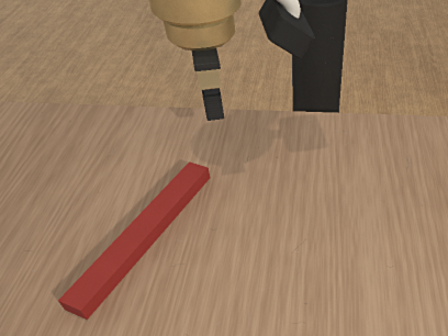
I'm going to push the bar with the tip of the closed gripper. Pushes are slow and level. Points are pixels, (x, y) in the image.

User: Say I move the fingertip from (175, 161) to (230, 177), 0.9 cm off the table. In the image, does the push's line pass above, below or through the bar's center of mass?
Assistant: Above it

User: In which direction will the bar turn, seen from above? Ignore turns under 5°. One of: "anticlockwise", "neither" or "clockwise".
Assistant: clockwise
